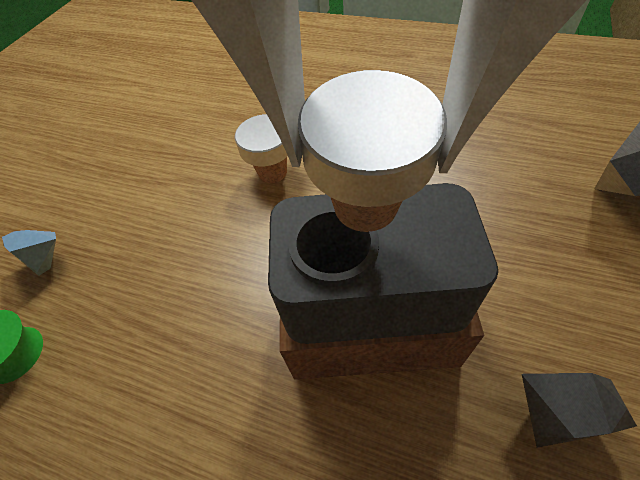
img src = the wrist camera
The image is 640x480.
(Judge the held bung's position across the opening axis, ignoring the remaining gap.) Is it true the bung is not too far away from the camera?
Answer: No
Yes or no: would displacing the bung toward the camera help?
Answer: Yes
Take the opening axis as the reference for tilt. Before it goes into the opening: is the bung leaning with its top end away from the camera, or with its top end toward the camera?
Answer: toward
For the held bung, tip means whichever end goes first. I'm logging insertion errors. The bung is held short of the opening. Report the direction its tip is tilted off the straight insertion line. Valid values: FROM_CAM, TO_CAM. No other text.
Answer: FROM_CAM
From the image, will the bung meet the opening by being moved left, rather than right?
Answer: Yes
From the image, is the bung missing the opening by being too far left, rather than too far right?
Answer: No
